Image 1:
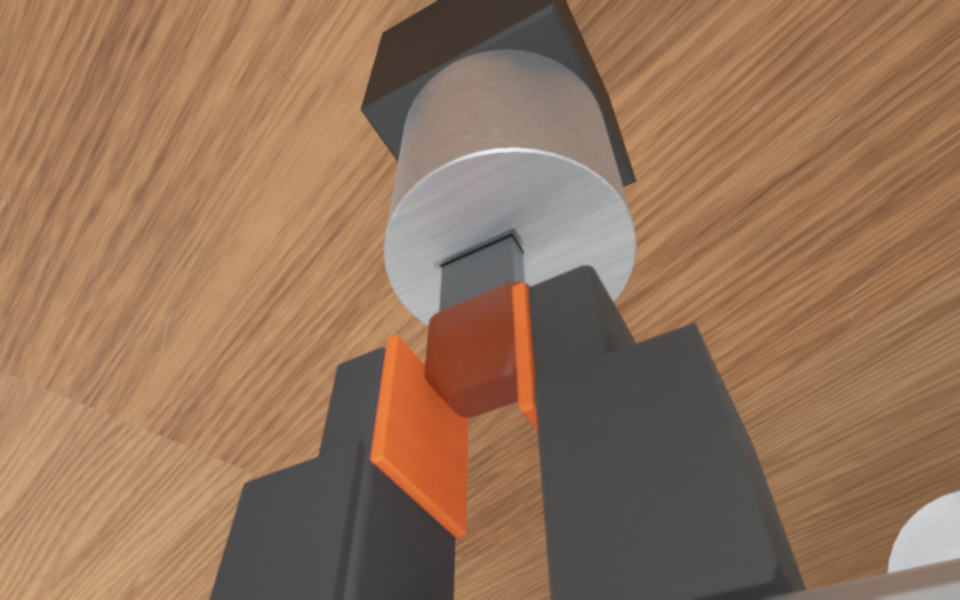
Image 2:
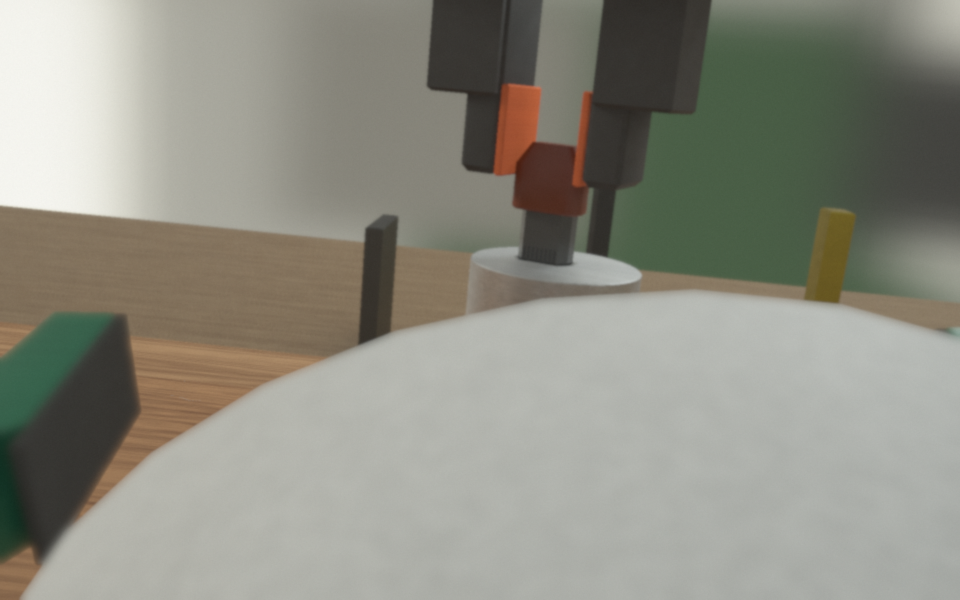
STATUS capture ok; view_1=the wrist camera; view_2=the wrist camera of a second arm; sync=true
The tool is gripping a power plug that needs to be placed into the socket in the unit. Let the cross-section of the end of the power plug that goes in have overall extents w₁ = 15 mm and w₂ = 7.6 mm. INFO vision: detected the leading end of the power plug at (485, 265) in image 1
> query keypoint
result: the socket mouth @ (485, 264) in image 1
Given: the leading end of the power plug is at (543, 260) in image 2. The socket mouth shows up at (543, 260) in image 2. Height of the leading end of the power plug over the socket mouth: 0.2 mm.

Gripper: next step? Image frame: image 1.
It's lined up and straight, so slide it straight in.
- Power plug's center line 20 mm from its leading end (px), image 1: (486, 340)
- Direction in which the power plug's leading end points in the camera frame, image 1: [0.01, -0.66, 0.75]
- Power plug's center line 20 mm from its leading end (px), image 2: (550, 189)
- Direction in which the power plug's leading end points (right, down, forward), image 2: [-0.09, 0.97, 0.24]
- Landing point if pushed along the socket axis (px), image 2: (543, 260)
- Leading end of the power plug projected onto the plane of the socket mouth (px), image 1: (485, 265)
